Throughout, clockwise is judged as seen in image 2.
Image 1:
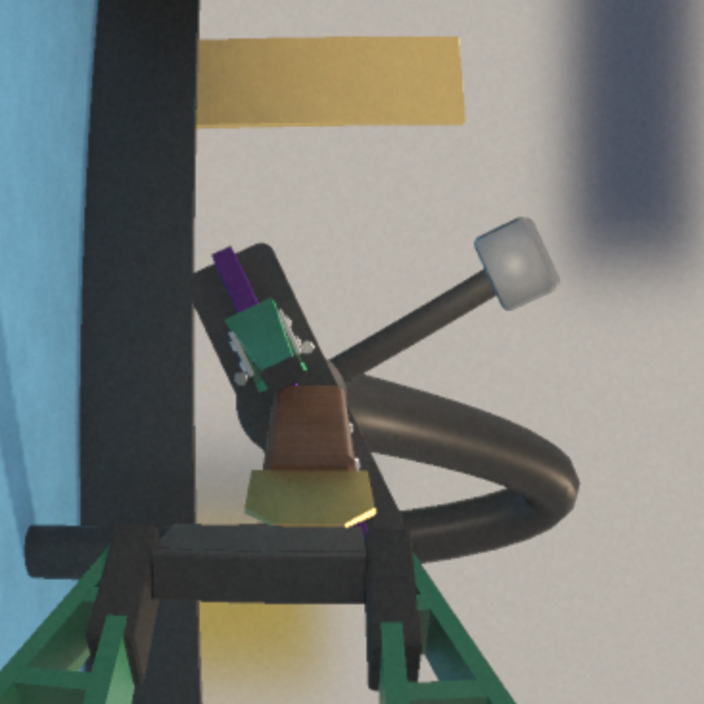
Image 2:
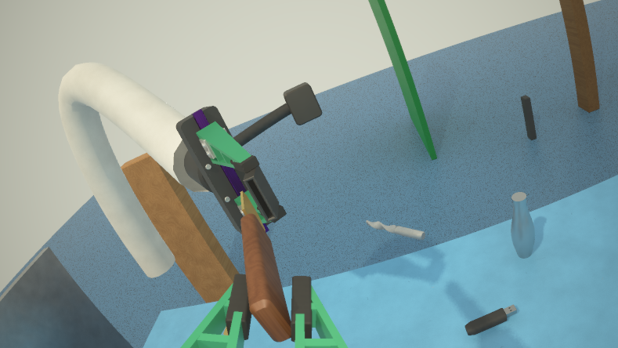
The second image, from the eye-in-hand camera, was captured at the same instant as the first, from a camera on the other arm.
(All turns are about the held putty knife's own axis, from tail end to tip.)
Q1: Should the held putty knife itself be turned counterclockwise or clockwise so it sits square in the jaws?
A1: clockwise
